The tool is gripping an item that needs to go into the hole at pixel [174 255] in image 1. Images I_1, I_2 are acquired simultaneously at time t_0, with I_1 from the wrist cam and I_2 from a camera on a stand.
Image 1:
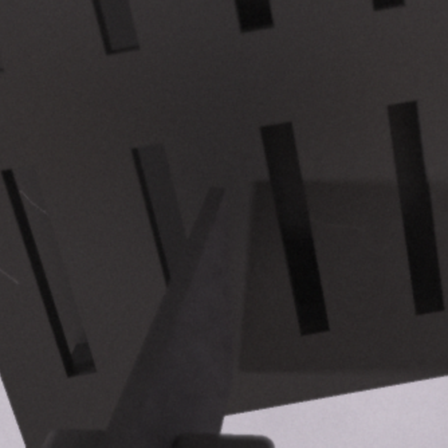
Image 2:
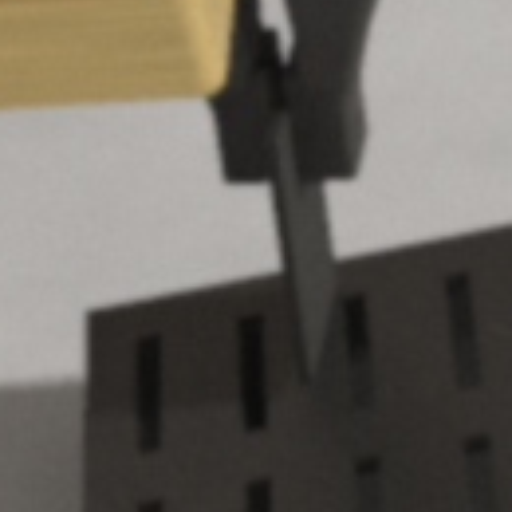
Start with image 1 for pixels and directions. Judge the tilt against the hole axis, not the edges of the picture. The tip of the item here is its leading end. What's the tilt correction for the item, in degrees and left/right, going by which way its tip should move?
5° left
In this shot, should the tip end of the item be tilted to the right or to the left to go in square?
It should be tilted to the left.
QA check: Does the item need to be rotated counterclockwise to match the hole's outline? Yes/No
Yes
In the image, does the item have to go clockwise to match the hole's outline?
No.
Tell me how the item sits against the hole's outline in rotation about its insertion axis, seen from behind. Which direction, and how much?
Clockwise, 10 degrees
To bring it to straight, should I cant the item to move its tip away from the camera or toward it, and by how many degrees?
Tip away from the camera, 3°
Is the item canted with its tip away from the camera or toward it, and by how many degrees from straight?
Tip toward the camera, 3°
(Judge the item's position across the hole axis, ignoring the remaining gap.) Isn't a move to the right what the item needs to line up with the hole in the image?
No
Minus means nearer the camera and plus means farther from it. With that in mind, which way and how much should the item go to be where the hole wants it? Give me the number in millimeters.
-2.7 mm
